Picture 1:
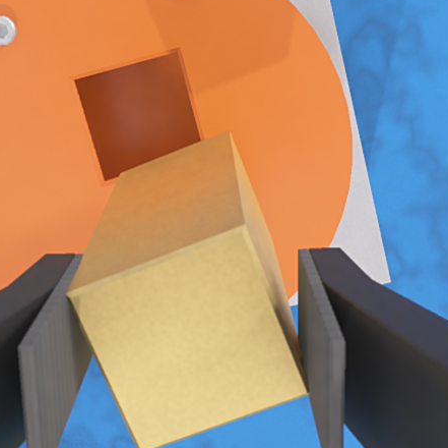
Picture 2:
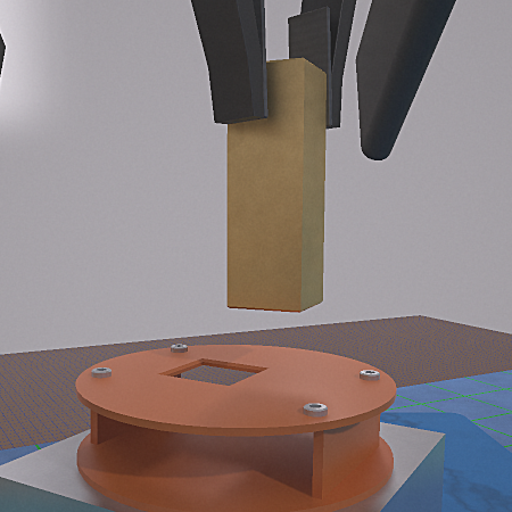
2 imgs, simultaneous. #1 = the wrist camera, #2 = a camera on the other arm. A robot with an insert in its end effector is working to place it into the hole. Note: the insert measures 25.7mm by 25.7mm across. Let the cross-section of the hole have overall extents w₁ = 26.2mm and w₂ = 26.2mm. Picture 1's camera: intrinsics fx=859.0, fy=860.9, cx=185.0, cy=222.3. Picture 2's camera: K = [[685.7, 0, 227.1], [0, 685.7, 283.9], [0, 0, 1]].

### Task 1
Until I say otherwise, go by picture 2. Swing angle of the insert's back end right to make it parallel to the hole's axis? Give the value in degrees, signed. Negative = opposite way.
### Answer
0

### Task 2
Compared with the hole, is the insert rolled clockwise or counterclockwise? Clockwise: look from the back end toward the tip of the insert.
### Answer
counterclockwise

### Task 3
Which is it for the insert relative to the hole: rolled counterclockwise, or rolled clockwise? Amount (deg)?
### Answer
counterclockwise, 7°

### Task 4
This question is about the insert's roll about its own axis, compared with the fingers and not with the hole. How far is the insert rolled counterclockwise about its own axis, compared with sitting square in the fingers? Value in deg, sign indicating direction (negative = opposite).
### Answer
20

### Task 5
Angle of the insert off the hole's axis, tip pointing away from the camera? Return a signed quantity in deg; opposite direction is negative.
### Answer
-1

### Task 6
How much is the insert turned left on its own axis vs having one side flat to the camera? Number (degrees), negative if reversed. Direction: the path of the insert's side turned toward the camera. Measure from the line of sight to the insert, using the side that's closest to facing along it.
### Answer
19
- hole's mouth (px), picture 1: (139, 118)
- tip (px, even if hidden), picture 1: (196, 204)
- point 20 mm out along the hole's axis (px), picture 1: (132, 132)
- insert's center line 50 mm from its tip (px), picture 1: (193, 276)
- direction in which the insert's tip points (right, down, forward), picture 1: [0.02, -0.26, 0.96]
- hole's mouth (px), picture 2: (214, 371)
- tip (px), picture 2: (276, 305)
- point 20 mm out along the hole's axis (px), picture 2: (215, 314)
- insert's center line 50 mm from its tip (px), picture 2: (277, 157)
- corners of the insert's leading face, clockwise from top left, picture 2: (229, 308), (255, 299), (320, 303), (299, 312)
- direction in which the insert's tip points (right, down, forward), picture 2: [0.00, 0.99, 0.11]
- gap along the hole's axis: 23.4 mm
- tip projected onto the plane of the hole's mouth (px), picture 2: (274, 372)
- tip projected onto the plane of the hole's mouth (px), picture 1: (197, 180)
